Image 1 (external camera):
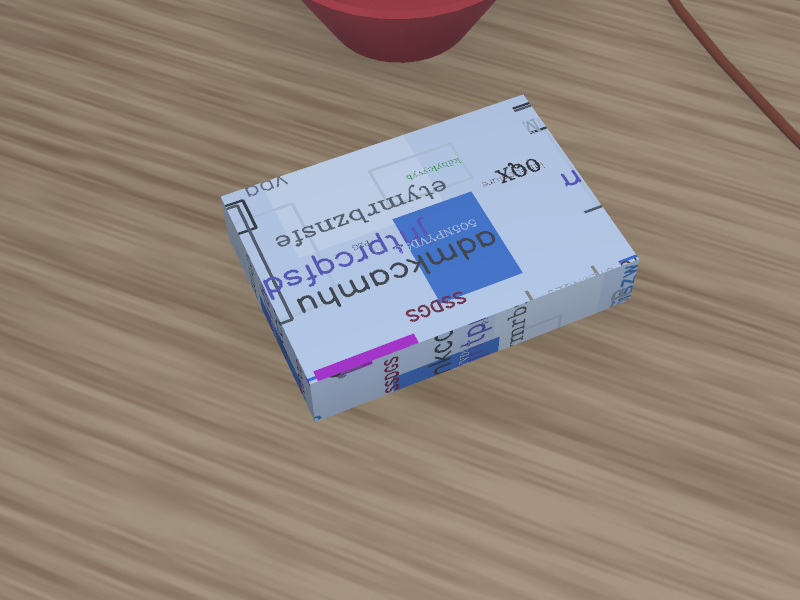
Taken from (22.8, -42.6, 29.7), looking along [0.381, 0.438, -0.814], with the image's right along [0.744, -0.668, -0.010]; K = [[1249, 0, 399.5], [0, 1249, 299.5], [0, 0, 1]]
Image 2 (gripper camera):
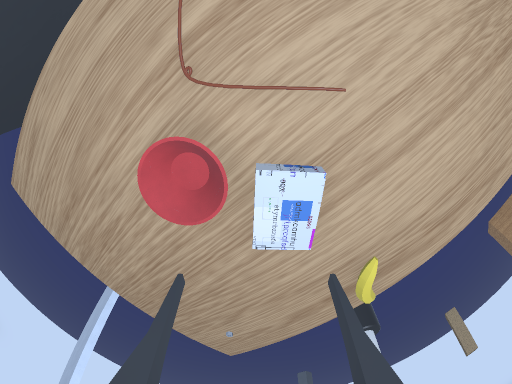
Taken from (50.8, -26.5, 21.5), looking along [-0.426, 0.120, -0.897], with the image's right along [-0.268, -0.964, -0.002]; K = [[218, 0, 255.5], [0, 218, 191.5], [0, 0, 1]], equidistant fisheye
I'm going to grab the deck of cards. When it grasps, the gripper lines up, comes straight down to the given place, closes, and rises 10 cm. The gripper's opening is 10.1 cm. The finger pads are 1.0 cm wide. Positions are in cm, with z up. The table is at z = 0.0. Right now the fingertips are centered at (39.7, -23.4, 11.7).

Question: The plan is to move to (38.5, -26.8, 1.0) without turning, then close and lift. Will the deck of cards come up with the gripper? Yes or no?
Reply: Yes

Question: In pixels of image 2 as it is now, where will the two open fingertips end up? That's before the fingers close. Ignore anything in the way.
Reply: (243, 205) and (333, 205)

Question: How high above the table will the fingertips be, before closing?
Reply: 1.0 cm

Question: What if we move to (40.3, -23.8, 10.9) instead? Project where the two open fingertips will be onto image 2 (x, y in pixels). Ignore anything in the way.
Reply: (187, 263) and (330, 263)

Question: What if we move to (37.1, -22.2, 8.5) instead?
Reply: (193, 271) and (307, 272)
